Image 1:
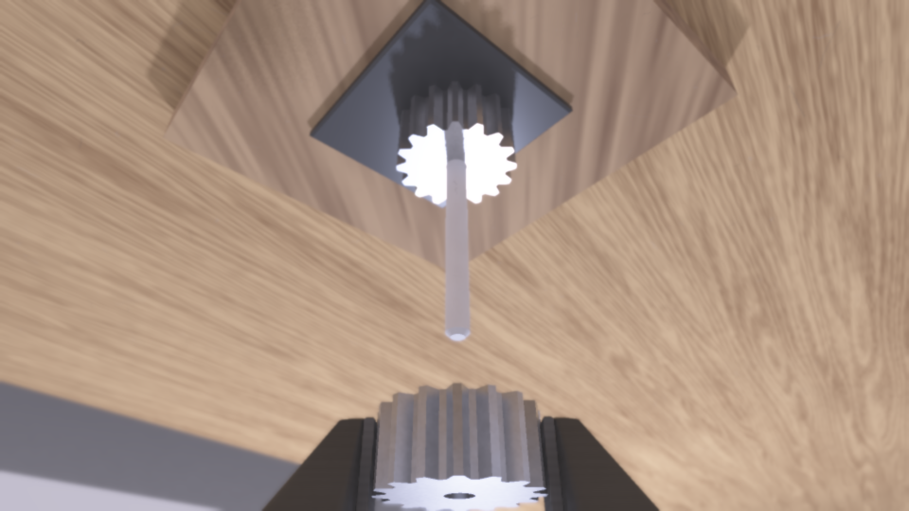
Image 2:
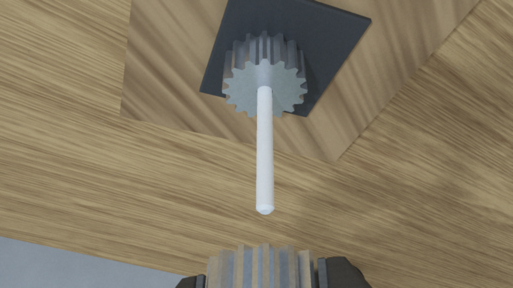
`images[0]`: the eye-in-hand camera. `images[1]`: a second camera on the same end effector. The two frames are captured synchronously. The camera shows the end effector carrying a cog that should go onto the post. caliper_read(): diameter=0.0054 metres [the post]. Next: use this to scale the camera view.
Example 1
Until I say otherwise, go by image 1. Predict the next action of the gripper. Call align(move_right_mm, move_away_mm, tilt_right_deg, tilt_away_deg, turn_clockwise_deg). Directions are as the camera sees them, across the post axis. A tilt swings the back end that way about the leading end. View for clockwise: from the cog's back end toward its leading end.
align(0.0, 0.1, 0, 0, 0)
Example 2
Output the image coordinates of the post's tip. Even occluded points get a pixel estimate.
(457, 337)
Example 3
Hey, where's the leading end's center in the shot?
(458, 412)
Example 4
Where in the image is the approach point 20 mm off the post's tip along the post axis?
(458, 432)
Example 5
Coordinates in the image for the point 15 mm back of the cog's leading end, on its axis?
(459, 495)
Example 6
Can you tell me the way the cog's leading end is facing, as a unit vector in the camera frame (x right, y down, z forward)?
[0.00, -0.82, 0.57]
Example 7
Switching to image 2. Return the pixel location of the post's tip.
(265, 212)
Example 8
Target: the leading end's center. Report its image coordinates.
(265, 265)
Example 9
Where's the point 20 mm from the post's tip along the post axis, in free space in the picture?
(265, 279)
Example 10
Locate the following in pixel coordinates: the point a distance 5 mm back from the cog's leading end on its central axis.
(265, 284)
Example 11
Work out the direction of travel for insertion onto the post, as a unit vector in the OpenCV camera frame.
[0.01, -0.80, 0.60]
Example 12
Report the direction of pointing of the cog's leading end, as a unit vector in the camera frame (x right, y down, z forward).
[0.01, -0.80, 0.60]
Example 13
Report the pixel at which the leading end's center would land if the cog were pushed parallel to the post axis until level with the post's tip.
(265, 212)
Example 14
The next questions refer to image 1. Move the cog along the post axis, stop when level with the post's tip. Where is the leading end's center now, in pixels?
(457, 337)
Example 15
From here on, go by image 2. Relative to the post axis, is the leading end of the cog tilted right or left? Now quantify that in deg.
0 degrees
